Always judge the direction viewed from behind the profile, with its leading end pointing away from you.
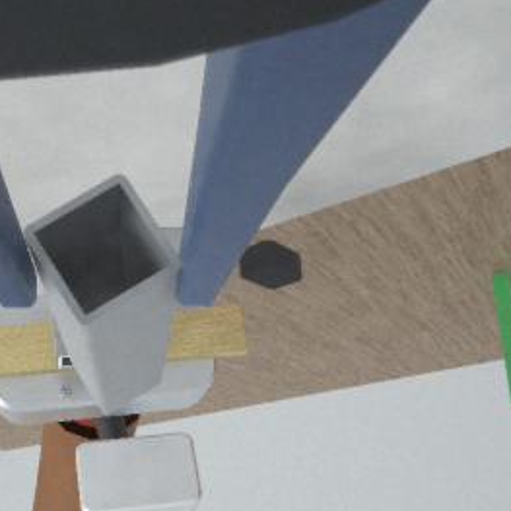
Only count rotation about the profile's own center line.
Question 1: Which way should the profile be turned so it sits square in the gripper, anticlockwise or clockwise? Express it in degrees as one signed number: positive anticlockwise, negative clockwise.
-31
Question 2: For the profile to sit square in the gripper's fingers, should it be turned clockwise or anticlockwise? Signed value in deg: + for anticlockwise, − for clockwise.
-31
